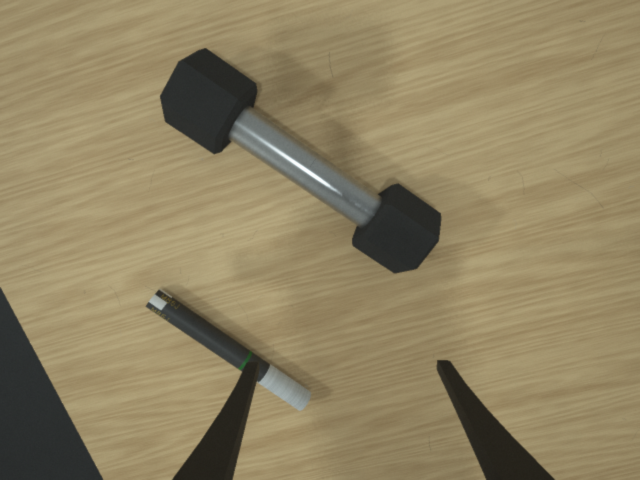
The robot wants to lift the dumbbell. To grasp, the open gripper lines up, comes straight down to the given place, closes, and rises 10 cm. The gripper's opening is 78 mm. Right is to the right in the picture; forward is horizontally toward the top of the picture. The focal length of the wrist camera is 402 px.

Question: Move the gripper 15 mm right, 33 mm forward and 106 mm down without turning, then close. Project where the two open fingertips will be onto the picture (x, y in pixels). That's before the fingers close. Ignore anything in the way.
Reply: (304, 233) and (420, 232)

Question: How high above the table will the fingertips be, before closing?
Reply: 17 mm

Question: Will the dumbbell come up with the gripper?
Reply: No
